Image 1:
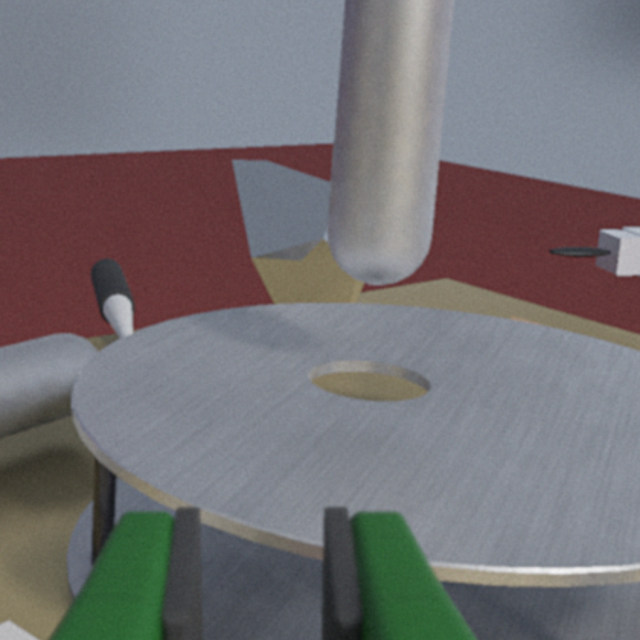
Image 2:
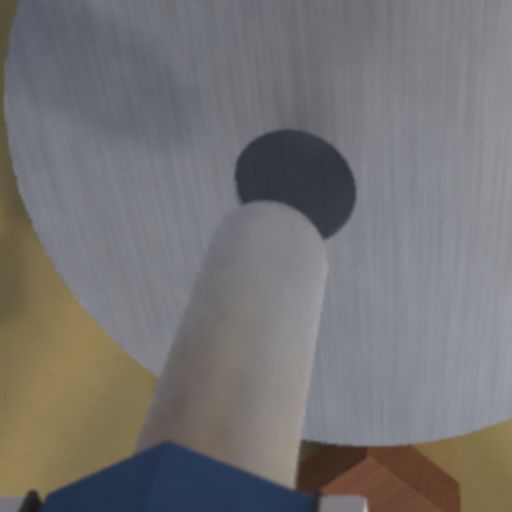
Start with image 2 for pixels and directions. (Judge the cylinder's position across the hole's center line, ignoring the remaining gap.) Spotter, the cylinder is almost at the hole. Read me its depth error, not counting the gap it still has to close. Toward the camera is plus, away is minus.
+1 mm

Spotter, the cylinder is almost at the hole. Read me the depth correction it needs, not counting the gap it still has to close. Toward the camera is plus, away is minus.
-1 mm

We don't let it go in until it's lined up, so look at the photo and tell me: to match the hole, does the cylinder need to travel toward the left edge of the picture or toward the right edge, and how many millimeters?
Toward the right edge, 2 mm

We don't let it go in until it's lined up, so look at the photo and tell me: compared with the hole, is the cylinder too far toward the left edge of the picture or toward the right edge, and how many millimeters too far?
Toward the left edge, 2 mm
